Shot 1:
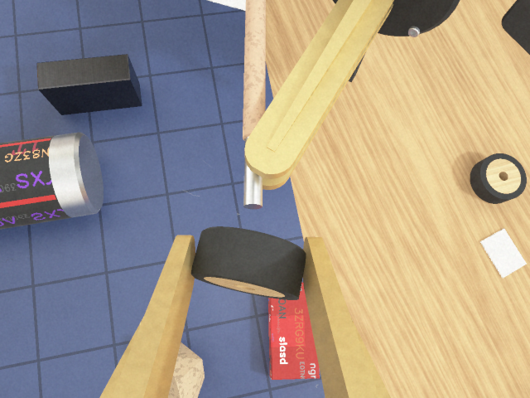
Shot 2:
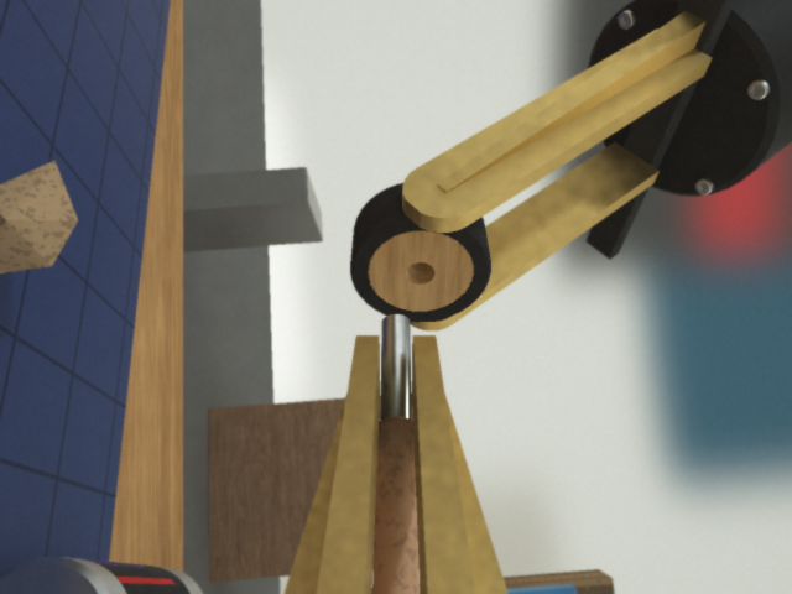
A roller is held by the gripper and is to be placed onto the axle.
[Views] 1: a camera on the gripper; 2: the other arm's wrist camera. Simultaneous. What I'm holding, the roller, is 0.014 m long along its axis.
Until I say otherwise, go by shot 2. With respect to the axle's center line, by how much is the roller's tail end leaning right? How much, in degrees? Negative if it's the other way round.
0
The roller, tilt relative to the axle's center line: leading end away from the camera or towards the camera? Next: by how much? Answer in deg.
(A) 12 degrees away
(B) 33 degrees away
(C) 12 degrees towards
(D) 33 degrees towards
C
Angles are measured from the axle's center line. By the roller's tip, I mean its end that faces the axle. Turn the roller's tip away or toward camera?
away
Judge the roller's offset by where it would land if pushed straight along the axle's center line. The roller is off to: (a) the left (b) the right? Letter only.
b
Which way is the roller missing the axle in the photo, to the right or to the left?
It's missing it to the right.
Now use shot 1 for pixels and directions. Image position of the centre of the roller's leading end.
[254, 243]
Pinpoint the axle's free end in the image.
[252, 206]
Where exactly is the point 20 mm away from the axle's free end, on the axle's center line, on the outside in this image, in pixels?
[252, 268]
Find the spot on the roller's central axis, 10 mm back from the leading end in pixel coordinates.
[247, 275]
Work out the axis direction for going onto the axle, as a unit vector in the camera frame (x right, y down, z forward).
[0.01, -0.95, 0.30]
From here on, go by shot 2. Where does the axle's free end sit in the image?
[396, 322]
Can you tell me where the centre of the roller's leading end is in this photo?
[420, 273]
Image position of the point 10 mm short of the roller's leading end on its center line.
[419, 247]
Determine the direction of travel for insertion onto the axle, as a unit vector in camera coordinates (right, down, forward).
[0.00, 0.80, -0.59]
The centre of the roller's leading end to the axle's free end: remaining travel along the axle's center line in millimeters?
13.2 mm
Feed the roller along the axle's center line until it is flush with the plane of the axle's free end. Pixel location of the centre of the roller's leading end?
[422, 321]
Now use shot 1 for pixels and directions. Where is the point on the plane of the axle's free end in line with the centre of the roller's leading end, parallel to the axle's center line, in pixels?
[254, 201]
